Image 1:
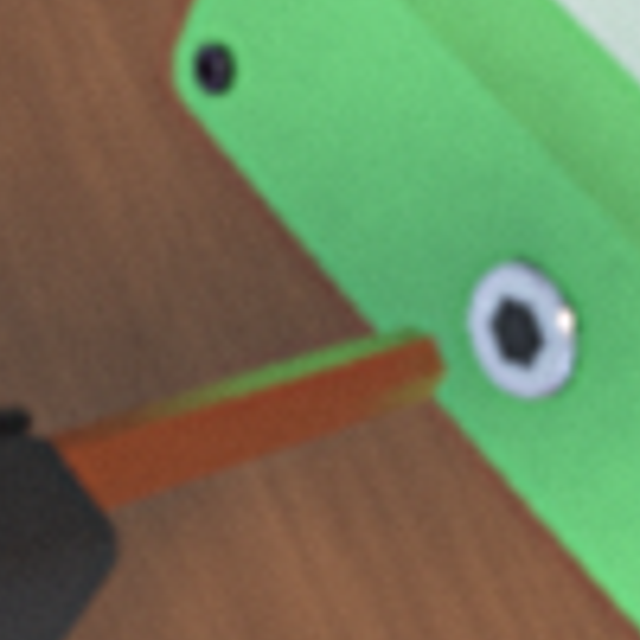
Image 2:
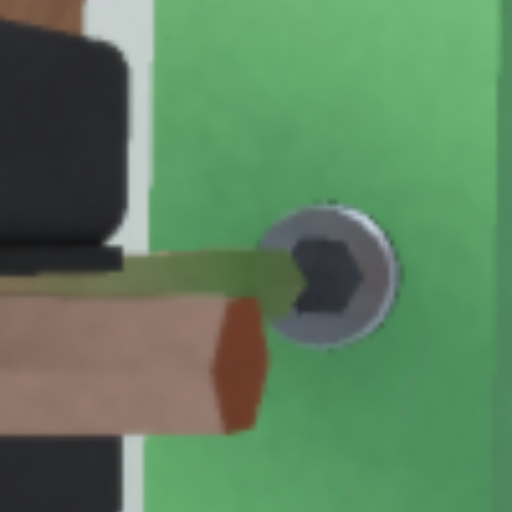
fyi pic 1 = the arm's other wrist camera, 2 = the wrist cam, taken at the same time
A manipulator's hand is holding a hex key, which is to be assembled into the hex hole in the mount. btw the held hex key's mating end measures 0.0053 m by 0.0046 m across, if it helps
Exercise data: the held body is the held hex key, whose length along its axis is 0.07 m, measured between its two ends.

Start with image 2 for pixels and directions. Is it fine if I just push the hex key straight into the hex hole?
Yes. It's lined up and straight, so push it straight in.
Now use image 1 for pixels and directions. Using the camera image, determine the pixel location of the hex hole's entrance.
(516, 332)
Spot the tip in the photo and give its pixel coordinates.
(423, 360)
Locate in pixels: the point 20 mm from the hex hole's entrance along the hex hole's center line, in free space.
(309, 399)
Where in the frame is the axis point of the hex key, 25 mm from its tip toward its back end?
(133, 454)
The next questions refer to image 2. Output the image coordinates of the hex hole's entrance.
(320, 276)
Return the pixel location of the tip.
(267, 282)
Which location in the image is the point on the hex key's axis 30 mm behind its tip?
(48, 305)
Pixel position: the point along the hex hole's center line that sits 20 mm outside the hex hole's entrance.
(205, 288)
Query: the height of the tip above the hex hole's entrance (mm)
9.5 mm
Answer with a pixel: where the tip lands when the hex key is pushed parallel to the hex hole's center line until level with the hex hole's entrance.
(317, 277)
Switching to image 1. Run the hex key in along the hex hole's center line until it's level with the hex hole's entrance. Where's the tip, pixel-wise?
(517, 331)
